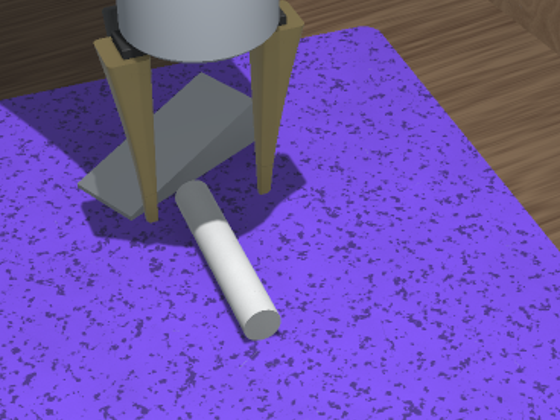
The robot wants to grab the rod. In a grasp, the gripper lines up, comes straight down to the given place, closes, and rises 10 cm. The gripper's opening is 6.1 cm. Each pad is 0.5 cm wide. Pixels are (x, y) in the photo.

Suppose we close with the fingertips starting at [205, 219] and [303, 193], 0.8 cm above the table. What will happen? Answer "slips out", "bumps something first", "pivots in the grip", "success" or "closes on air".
bumps something first
